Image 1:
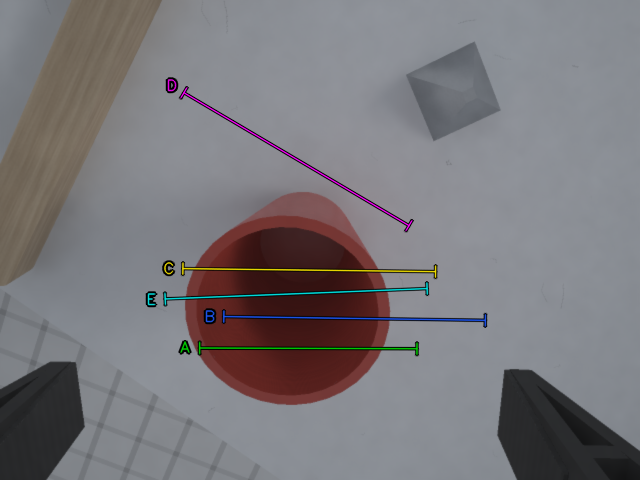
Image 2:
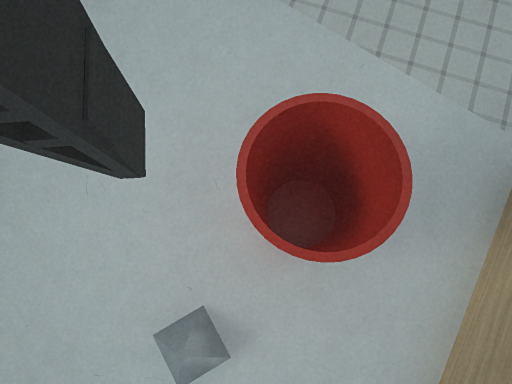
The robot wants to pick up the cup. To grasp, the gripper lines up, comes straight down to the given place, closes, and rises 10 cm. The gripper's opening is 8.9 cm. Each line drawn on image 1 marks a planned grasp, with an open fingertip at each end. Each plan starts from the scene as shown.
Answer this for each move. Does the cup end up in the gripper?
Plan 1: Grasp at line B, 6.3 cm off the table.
No
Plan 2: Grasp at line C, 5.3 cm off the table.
Yes
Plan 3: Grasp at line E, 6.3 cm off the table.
Yes
